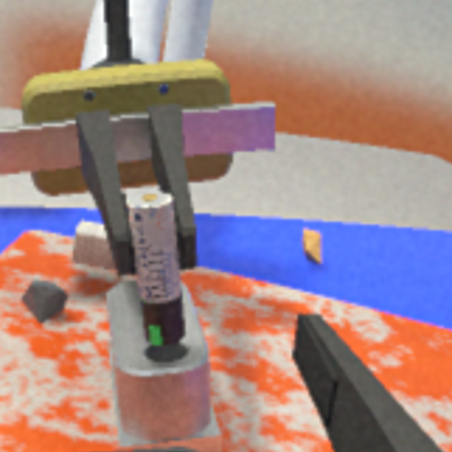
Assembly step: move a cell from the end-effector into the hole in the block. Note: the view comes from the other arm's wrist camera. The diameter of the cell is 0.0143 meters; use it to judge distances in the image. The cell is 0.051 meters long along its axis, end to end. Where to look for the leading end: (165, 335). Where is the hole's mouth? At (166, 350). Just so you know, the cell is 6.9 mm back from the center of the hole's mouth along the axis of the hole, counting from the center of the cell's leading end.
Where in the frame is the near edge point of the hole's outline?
(166, 361)

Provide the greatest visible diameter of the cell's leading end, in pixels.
41 px

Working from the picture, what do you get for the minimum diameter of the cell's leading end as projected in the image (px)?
20 px

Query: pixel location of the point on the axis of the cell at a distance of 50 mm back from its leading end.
(149, 199)

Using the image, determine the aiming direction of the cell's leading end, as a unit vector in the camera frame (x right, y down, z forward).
[0.15, 0.87, 0.48]

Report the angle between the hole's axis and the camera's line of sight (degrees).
59.7°

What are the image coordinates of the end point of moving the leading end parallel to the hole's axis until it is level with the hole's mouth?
(166, 353)

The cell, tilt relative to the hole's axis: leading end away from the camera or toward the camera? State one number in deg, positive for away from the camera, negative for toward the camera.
0.2

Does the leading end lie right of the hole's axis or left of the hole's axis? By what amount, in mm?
Right, 0.2 mm
